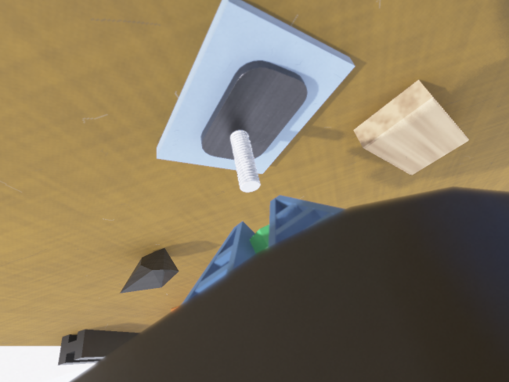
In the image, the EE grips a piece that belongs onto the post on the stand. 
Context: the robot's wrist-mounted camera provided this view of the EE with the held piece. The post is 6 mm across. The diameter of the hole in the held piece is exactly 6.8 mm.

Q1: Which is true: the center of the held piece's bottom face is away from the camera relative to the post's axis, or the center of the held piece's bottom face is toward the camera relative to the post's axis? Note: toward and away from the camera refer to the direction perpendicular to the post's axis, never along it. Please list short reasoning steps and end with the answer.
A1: Leading end at (267, 229), post at (250, 186)
Gap along the axis ≈ 12.1 mm
Pushed straight on, it lands at (258, 191)
Its miss has a component of 6.9 px away from the camera
Scale that way ≈ 1.76 px/mm
Offset = 6.9 / 1.76 = 3.9 mm
Final answer: away
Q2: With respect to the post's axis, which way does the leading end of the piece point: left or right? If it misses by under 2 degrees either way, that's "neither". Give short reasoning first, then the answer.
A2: Leading end at (267, 229)
10 mm back along its center line: (285, 264)
If it were straight, that would be at (276, 266)
The difference has a component of 9.4 px right
At about 3.96 px/mm, that's 9.4 / 3.96 = 2.4 mm
Its rear end leans asin(2.4 / 10) = 14° that way, so its leading end points left
Final answer: left
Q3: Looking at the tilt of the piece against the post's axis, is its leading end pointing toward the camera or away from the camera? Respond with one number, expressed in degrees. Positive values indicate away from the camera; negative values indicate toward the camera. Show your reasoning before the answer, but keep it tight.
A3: Leading end at (267, 229)
10 mm back along its center line: (285, 264)
If it were straight, that would be at (276, 266)
The difference has a component of 1.3 px away from the camera
At about 1.12 px/mm, that's 1.3 / 1.12 = 1.2 mm
Its rear end leans asin(1.2 / 10) = 7° that way, so its leading end points toward the camera
Final answer: -7
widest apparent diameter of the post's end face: 21 px
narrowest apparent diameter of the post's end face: 10 px
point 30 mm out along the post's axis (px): (275, 299)
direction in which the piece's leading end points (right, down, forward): [-0.48, -0.77, 0.42]
